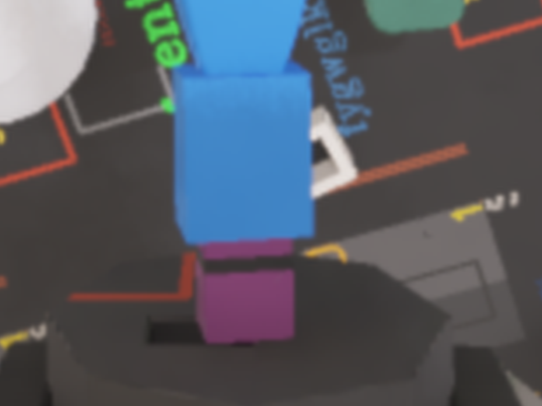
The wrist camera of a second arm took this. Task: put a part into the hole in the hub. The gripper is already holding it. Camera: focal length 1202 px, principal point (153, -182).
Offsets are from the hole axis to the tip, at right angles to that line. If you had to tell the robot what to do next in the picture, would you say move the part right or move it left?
I'd say move it left.
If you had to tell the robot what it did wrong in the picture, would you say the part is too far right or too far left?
I'd say it's too far right.
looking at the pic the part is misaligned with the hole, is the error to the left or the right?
to the right
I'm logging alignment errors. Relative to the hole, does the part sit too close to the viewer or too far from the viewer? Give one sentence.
It sits too close to the viewer.
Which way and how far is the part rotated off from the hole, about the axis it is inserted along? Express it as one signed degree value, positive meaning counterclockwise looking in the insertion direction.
+11°
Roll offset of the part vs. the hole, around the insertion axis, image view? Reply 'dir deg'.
ccw 11
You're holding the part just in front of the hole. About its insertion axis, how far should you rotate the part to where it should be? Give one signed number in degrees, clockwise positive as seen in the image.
+11°
